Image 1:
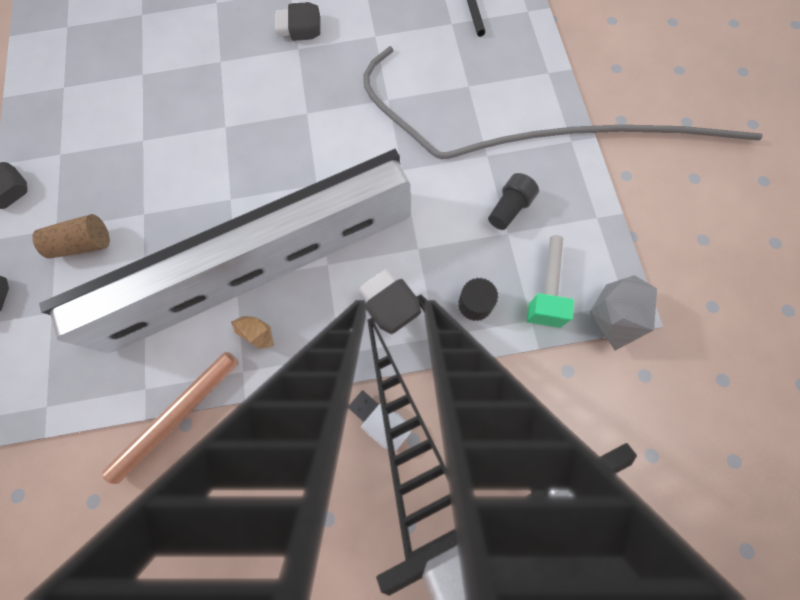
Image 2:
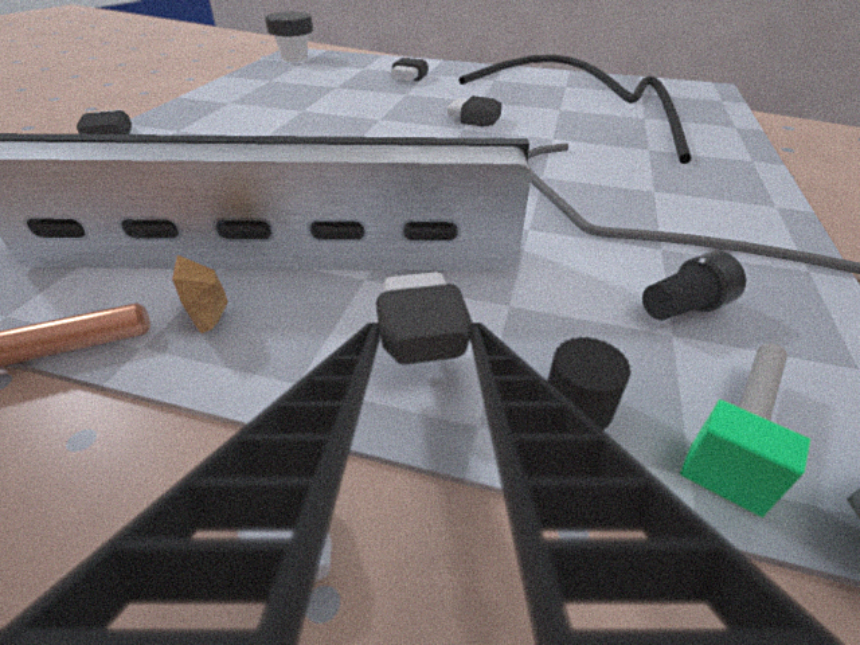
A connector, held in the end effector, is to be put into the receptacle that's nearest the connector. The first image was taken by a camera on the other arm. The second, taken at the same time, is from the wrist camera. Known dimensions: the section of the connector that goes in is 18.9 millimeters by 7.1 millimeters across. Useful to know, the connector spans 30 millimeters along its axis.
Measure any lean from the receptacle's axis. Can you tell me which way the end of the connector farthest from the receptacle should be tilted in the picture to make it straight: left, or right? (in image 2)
Left
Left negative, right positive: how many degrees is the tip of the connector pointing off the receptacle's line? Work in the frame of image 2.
-10°
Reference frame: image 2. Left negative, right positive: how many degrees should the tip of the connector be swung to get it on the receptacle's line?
10°
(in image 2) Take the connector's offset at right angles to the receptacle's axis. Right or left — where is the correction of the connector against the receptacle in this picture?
Right
